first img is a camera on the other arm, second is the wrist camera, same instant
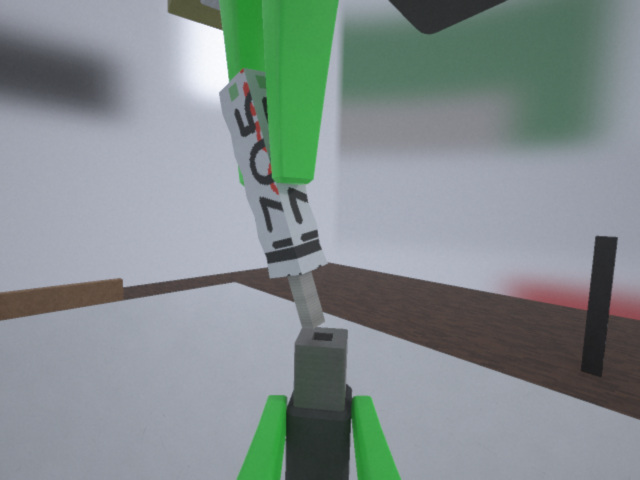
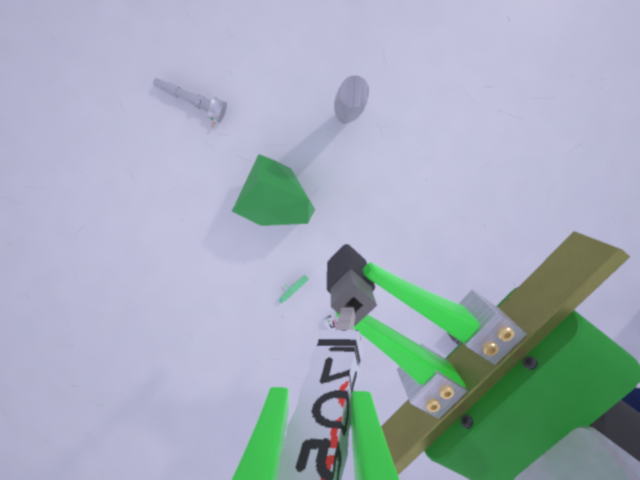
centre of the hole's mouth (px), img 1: (322, 336)
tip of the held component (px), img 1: (313, 325)
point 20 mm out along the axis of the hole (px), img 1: (325, 247)
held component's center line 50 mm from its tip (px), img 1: (251, 106)
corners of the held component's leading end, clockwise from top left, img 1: (302, 328), (313, 321), (325, 321), (313, 328)
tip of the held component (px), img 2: (348, 312)
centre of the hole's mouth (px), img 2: (353, 305)
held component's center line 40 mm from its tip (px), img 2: (319, 435)
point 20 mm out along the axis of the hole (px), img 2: (359, 339)
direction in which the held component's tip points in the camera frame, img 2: [0.23, -0.44, 0.87]
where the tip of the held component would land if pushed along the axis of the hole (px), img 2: (348, 309)
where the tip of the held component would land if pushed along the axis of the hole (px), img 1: (313, 335)

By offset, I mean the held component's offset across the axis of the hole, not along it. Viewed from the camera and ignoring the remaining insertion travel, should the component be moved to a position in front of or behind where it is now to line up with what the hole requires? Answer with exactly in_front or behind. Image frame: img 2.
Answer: in_front

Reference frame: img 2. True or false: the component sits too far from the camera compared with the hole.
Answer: True

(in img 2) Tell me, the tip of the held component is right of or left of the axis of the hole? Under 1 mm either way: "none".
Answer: left

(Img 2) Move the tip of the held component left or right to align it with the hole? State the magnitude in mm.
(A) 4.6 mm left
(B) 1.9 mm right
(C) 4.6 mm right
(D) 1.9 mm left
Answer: B

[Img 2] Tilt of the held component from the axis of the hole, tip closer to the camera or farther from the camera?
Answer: closer

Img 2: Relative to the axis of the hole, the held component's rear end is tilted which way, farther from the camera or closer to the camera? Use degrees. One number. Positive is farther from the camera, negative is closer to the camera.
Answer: 11

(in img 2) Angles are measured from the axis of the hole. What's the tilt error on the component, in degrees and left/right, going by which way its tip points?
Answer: 13° right

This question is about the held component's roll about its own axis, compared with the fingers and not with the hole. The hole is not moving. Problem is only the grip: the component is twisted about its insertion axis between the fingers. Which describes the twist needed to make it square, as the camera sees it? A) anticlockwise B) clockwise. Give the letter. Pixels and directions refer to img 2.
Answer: B

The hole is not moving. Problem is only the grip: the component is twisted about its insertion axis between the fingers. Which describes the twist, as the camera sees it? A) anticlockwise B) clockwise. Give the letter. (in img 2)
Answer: A
